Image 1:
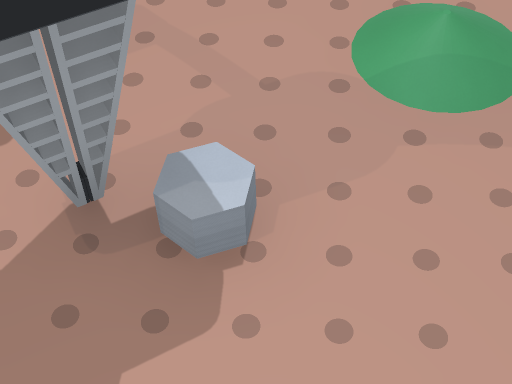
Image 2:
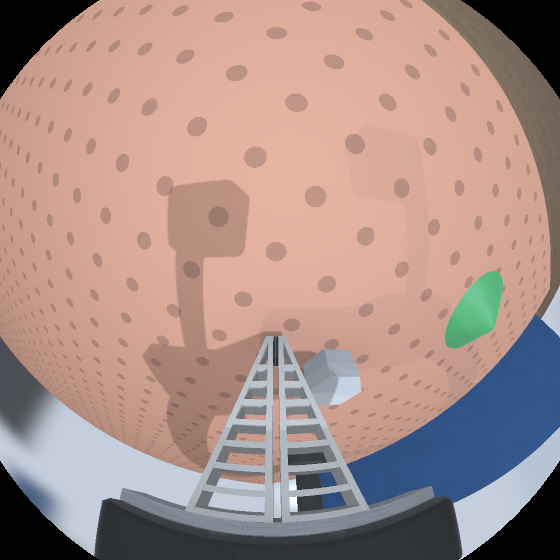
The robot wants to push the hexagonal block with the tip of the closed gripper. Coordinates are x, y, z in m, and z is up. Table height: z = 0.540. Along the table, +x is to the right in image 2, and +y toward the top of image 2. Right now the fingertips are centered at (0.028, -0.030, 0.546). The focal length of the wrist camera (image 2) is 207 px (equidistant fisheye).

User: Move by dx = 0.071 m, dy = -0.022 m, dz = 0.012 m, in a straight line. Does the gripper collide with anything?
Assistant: Yes.
